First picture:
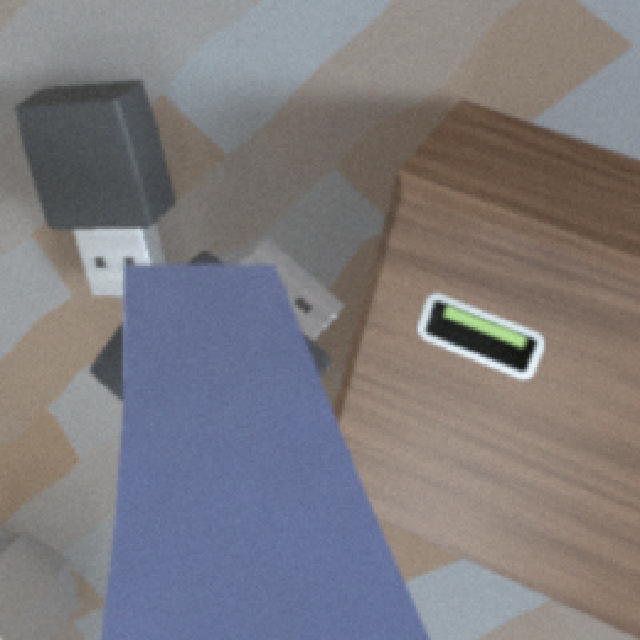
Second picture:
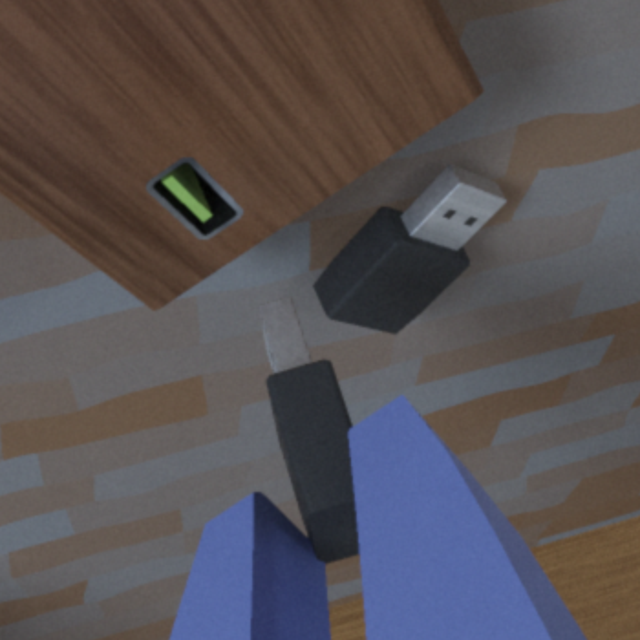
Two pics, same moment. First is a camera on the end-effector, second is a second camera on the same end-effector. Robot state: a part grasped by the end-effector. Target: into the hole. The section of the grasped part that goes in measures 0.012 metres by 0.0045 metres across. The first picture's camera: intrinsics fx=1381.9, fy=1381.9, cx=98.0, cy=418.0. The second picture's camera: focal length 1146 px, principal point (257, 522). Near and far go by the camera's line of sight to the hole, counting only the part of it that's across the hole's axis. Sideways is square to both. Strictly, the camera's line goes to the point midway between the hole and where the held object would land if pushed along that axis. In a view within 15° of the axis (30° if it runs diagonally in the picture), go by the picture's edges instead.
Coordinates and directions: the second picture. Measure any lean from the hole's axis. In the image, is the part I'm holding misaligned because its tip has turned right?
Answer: Yes
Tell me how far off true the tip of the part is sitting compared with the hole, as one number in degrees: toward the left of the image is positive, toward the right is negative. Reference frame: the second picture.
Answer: -5°
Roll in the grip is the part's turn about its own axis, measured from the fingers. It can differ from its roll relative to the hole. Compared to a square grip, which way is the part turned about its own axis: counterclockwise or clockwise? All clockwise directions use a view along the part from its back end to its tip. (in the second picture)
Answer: Clockwise
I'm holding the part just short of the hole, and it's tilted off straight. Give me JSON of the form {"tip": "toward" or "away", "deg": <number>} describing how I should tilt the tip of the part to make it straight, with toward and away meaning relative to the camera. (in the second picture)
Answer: {"tip": "away", "deg": 2}
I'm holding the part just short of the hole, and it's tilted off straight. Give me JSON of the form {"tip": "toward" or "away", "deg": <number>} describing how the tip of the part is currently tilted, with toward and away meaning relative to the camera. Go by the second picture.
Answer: {"tip": "toward", "deg": 2}
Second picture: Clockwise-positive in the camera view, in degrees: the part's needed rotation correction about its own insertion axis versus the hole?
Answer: -22°
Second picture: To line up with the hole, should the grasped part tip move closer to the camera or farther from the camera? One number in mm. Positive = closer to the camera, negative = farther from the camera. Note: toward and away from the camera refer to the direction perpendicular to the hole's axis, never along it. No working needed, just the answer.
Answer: 21
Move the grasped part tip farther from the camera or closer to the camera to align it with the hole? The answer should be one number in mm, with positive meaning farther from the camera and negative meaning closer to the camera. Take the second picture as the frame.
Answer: -21
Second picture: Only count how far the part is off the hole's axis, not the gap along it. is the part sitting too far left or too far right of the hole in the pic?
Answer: too far right
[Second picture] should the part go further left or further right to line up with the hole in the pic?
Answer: further left
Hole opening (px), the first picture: (480, 336)
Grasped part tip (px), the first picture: (295, 283)
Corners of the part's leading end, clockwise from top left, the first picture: (266, 236), (345, 304), (323, 329), (246, 262)
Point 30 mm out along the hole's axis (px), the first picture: (383, 482)
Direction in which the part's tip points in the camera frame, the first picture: [0.51, -0.46, 0.73]
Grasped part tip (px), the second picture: (278, 324)
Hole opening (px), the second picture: (196, 200)
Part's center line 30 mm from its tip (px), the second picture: (341, 524)
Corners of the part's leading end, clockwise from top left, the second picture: (257, 304), (290, 294), (298, 343), (267, 352)
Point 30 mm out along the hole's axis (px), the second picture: (279, 400)
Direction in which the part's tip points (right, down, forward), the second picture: [-0.25, -0.88, 0.40]
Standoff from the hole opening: 7 mm
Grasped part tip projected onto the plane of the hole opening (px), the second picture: (261, 285)
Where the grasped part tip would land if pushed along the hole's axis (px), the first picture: (319, 255)
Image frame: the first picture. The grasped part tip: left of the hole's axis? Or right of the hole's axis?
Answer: Left
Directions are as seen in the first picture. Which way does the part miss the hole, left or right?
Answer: left
